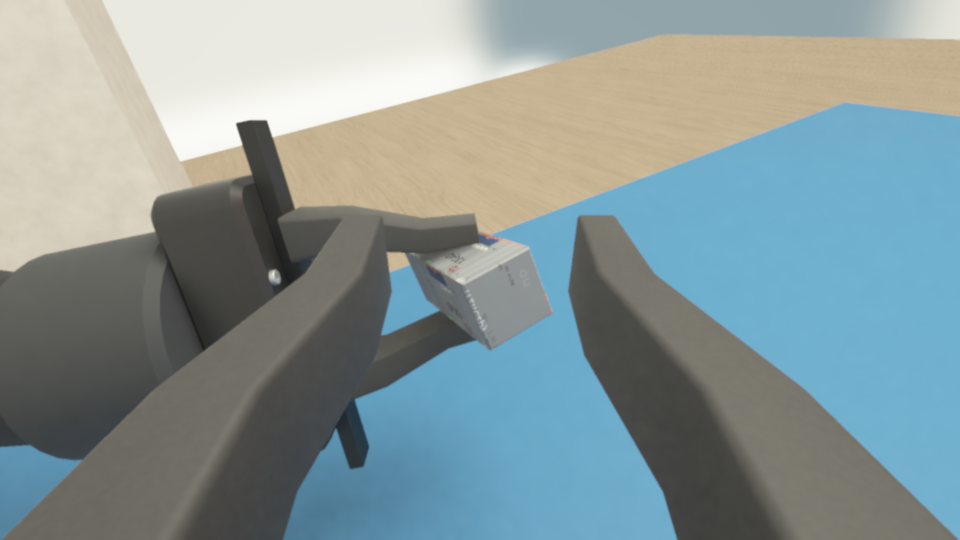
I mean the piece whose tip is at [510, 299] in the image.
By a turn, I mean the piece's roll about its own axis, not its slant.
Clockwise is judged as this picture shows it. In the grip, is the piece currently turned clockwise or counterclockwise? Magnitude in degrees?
counterclockwise, 11°

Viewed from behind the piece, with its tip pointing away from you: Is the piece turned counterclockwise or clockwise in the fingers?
clockwise
